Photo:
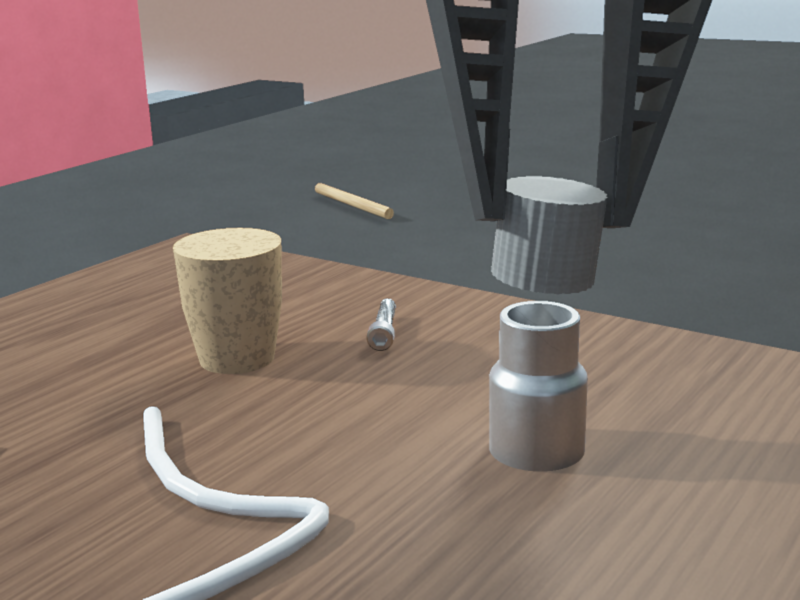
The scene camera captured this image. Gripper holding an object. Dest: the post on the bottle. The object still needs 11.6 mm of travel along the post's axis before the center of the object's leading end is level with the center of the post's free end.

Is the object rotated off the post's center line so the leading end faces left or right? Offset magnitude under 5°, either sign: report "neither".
Left
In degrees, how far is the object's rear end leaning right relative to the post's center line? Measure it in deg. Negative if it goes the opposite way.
6.0
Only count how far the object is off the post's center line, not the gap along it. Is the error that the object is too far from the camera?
No
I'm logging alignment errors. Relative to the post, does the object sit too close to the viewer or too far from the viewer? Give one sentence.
It sits too close to the viewer.
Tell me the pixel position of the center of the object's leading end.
(542, 276)
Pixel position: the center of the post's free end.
(539, 314)
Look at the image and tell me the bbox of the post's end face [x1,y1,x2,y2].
[501, 301, 578, 328]
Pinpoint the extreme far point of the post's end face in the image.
(540, 301)
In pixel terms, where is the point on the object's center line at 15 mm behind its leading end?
(550, 220)
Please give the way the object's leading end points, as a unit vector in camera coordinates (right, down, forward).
[-0.08, 0.93, 0.35]
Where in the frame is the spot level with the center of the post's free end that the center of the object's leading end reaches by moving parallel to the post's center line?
(541, 317)
